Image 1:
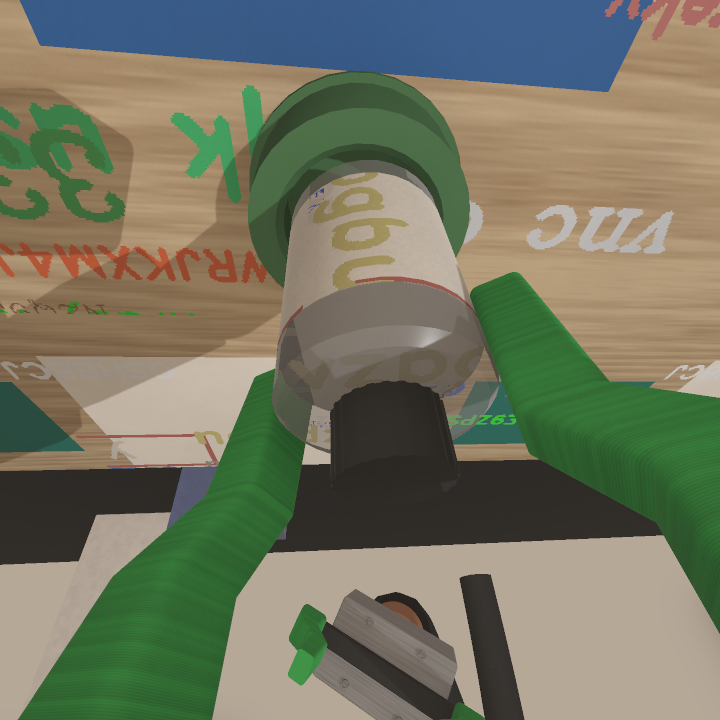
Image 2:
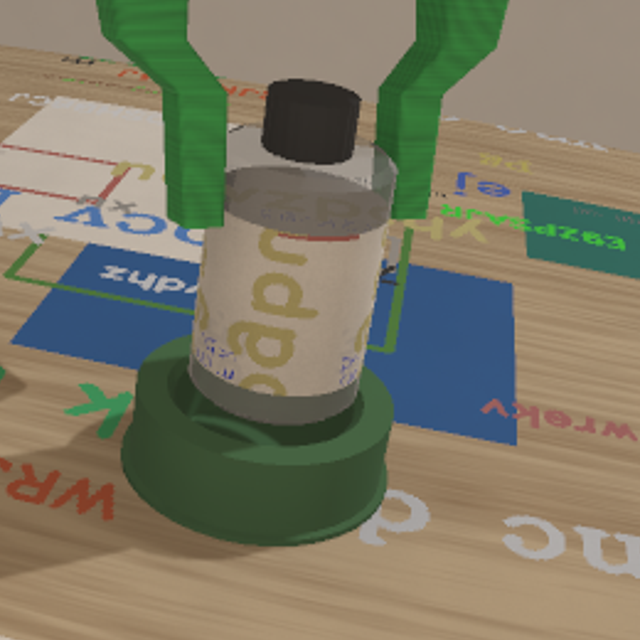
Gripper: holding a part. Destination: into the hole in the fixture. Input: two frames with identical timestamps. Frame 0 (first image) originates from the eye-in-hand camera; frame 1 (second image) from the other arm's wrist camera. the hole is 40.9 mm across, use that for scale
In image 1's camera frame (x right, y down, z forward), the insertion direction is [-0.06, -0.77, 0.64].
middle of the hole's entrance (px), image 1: [360, 233]
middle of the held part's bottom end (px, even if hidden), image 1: [364, 232]
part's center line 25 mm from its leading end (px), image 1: [372, 294]
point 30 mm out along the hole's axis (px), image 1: [368, 309]
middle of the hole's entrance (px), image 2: [266, 390]
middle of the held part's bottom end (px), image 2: [272, 383]
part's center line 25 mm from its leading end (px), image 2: [287, 284]
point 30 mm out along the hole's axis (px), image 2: [284, 270]
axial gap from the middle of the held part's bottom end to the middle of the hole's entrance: 1.5 mm
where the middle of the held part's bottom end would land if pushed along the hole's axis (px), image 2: [271, 389]
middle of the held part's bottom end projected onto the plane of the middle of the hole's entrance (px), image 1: [364, 229]

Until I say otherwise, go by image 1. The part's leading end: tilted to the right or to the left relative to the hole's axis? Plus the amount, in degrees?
0°

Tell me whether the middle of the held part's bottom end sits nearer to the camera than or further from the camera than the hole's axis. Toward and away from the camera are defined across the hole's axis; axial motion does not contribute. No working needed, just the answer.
nearer

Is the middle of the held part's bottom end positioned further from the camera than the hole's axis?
no

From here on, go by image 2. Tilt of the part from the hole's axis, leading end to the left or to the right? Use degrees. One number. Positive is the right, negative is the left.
0

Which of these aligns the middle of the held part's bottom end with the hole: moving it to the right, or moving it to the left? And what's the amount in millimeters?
1.1 mm left

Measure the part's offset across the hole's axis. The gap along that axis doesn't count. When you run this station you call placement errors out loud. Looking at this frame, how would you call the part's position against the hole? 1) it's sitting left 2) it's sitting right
2
